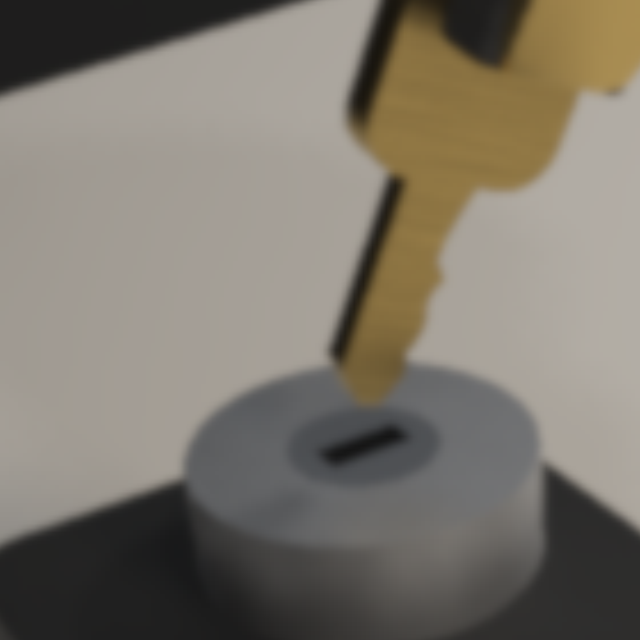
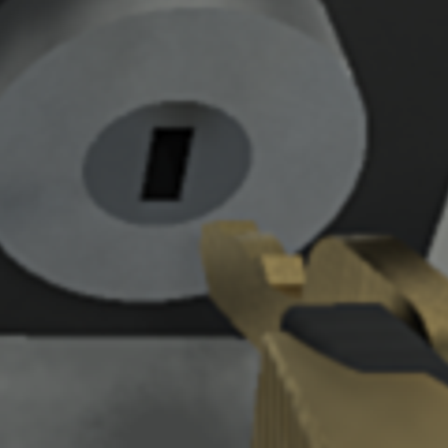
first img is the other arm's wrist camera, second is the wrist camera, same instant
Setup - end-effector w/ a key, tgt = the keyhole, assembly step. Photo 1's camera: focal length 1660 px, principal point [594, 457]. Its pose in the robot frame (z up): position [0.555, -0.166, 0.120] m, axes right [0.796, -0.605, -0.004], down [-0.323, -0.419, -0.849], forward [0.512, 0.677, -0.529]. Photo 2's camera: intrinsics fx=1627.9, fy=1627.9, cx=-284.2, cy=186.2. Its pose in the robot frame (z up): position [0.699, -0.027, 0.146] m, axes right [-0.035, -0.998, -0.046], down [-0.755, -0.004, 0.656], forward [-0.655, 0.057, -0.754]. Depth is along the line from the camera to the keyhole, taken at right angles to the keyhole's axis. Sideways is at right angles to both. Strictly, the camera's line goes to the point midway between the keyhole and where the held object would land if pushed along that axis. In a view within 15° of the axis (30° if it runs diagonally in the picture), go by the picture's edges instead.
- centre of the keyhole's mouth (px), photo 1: [364, 445]
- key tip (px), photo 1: [360, 395]
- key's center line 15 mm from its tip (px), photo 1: [418, 232]
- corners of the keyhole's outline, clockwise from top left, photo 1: [314, 452], [393, 423], [412, 439], [333, 468]
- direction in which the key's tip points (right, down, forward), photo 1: [-0.36, 0.85, 0.38]
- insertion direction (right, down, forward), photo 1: [0.00, 0.85, 0.53]
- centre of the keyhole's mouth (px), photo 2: [166, 165]
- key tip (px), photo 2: [218, 237]
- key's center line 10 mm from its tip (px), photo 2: [266, 286]
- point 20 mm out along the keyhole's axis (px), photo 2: [212, 346]
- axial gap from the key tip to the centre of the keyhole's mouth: 6.9 mm
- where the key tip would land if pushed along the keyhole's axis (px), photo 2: [202, 179]
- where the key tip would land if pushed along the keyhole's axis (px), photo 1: [367, 466]

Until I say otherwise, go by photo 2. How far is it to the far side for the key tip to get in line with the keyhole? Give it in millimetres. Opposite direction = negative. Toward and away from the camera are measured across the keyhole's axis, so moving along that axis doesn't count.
-2.4

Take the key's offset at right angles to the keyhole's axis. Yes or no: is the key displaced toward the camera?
No

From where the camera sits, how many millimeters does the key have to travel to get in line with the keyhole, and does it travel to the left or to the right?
2.4 mm, to the left

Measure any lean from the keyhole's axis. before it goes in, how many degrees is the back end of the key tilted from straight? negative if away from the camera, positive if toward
+19°

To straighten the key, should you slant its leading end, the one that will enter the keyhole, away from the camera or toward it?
toward

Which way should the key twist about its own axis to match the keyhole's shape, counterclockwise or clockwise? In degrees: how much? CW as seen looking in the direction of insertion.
2° counterclockwise

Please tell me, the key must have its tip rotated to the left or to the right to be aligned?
To the right.

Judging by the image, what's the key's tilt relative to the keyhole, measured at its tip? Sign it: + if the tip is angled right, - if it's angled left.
-13°
